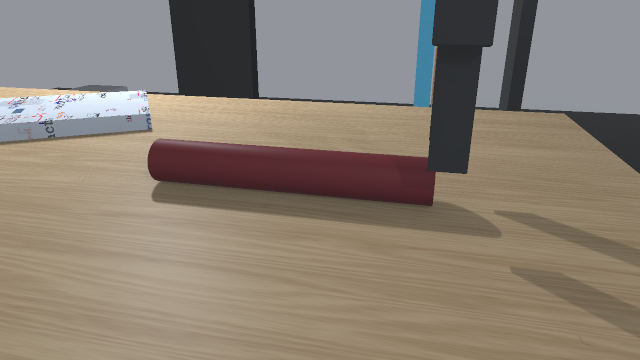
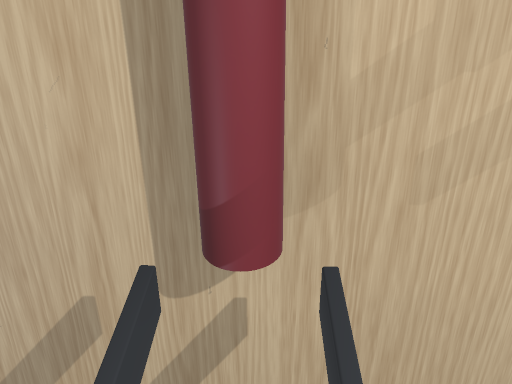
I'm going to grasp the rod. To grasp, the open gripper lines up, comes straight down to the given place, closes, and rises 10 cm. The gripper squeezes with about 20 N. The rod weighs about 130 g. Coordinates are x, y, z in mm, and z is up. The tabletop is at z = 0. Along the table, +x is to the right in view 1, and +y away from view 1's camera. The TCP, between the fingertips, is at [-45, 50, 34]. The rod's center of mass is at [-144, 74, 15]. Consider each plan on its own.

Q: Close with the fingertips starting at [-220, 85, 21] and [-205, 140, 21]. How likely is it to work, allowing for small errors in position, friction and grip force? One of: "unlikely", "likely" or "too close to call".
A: unlikely

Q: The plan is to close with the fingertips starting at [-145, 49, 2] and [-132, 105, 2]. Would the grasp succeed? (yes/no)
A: yes

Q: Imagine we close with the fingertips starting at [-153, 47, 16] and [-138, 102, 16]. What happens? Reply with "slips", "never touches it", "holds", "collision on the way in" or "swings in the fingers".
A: holds

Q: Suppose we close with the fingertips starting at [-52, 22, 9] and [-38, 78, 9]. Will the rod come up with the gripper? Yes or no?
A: Yes

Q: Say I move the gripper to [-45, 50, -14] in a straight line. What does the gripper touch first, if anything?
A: The table

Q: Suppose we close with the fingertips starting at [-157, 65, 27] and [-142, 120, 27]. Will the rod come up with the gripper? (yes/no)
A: no
